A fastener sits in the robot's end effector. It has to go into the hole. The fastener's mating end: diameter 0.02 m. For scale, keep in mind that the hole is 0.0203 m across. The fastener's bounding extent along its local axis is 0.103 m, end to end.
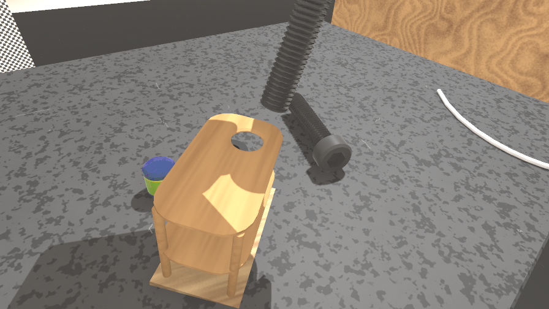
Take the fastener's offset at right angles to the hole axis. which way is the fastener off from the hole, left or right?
right
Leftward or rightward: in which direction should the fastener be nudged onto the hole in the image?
Leftward
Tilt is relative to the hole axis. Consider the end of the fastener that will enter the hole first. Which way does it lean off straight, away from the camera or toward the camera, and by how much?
Toward the camera, 7°
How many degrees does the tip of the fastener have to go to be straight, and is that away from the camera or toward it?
7°, away from the camera
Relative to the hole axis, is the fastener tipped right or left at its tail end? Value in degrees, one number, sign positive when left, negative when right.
-10
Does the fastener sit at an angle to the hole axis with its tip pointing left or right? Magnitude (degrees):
10° left
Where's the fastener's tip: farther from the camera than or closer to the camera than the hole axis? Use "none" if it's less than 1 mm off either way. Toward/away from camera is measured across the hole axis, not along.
farther
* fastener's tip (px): (273, 105)
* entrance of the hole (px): (247, 139)
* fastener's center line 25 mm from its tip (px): (286, 71)
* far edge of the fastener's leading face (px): (273, 100)
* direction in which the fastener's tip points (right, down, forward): [-0.33, 0.78, 0.53]
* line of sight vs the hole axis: 52°
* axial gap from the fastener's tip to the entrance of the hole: 9.6 mm
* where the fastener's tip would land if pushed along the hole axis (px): (271, 117)
